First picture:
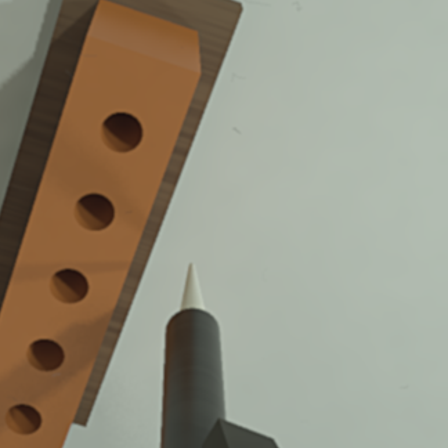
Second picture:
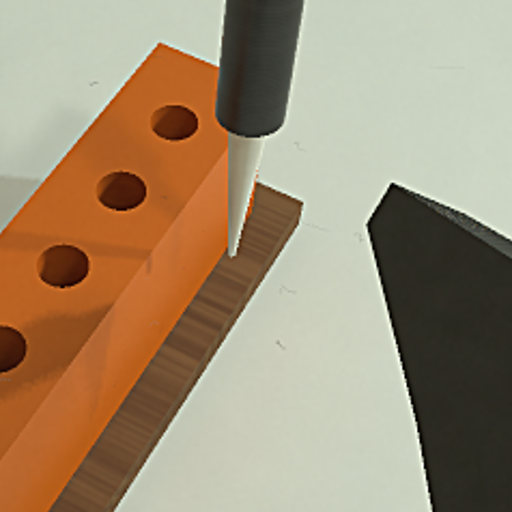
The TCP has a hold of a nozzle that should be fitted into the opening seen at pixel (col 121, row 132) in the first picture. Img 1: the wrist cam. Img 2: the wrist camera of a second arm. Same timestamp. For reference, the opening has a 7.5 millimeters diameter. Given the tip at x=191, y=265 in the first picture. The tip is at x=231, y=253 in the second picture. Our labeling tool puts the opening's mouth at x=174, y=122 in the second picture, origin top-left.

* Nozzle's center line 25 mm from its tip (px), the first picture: x=192, y=327
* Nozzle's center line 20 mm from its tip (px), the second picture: x=244, y=151
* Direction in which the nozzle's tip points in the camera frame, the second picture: [-0.01, 0.65, 0.76]
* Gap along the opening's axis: 2 mm
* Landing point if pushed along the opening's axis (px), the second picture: x=230, y=262
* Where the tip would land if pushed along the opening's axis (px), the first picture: x=191, y=260

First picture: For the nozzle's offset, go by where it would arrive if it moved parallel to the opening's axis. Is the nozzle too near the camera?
No

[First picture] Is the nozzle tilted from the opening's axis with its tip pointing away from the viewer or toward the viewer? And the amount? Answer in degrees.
Away, 3.0 degrees

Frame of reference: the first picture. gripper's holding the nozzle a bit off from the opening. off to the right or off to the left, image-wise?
to the right

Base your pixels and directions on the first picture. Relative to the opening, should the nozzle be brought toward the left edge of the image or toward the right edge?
It should be brought toward the left edge.

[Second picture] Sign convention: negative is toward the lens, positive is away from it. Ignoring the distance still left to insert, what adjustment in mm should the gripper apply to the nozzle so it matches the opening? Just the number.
26

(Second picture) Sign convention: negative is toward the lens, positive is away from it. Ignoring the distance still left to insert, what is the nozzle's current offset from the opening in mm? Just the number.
-26

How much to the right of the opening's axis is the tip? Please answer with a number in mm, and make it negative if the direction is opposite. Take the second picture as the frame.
+10

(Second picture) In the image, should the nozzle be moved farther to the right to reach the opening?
No
